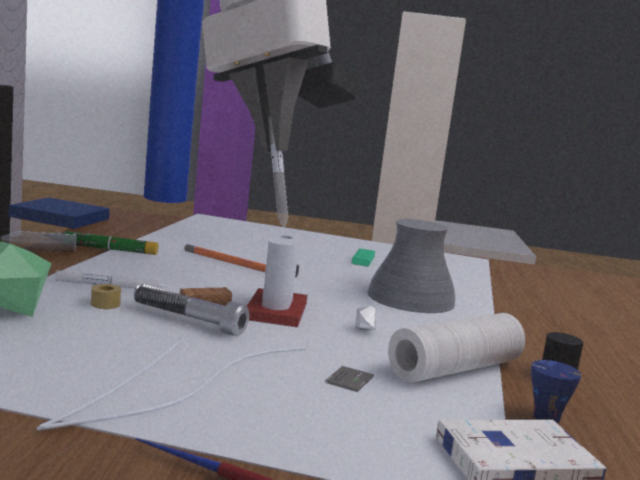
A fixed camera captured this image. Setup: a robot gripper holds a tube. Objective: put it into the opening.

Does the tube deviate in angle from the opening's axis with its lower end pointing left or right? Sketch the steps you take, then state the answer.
Lower end at [283, 227]
50 mm back along its center line: [278, 168]
If it were straight, that would be at [290, 168]
The difference has a component of 12.2 px left
At about 1.19 px/mm, that's 12.2 / 1.19 = 10.3 mm
Its top leans asin(10.3 / 50) = 12° that way, so its lower end points right
So: Right

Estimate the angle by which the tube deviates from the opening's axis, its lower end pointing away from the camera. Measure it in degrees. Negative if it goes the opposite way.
-12

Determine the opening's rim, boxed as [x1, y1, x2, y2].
[279, 235, 293, 238]

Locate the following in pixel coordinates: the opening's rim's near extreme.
[286, 238]

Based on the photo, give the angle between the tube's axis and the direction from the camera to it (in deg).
90

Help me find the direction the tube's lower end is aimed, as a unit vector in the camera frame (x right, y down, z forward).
[0.10, 1.00, 0.02]

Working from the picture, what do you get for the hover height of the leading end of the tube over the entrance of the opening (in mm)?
8.4

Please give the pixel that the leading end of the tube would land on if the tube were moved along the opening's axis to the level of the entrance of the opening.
[282, 236]
